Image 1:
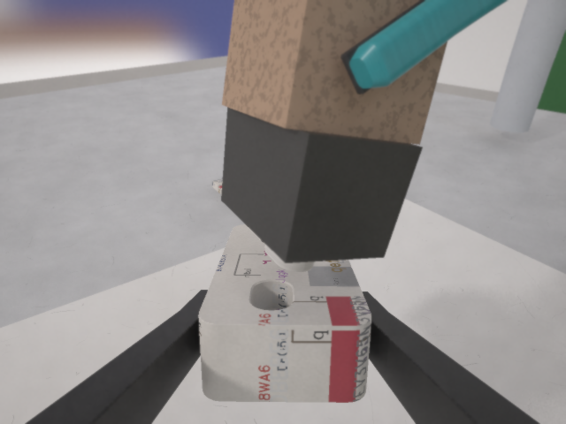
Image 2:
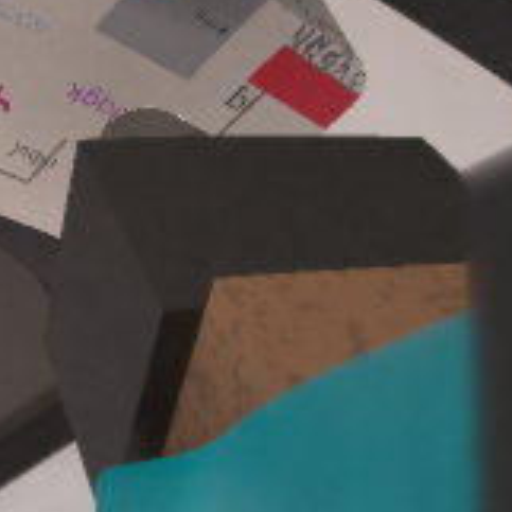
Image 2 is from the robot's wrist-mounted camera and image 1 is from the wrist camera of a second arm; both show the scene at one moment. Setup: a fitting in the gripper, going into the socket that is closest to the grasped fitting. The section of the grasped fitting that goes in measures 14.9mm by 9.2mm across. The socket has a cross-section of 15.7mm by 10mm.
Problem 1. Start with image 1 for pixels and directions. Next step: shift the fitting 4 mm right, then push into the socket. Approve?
No. That move goes the wrong way. Tilt the fitting's tail end 9° left and 2° away from the camera, pivoting on its tip. Turn it 27° clockwise, as seen from its tail end. Move the fitting 4 mm left. Then guide it straight in.
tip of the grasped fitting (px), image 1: (288, 258)
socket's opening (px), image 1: (272, 293)
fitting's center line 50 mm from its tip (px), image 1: (330, 33)
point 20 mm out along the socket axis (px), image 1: (272, 214)
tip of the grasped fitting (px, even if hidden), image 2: (202, 186)
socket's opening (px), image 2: (160, 154)
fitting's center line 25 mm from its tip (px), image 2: (308, 348)
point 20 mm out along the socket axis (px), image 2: (206, 284)
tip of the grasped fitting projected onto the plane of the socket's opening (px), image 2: (181, 131)
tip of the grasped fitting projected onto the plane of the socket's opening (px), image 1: (287, 293)
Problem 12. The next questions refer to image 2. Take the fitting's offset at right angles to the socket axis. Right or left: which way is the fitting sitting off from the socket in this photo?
right
